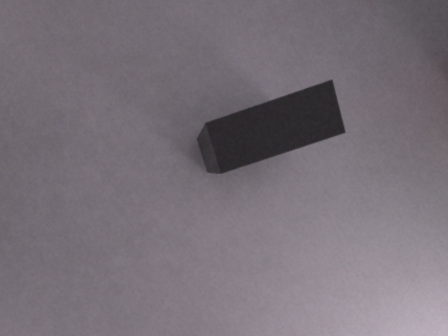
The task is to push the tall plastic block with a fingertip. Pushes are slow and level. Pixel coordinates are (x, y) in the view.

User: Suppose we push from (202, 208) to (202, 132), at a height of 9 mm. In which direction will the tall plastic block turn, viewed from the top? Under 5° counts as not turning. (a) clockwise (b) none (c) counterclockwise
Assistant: a
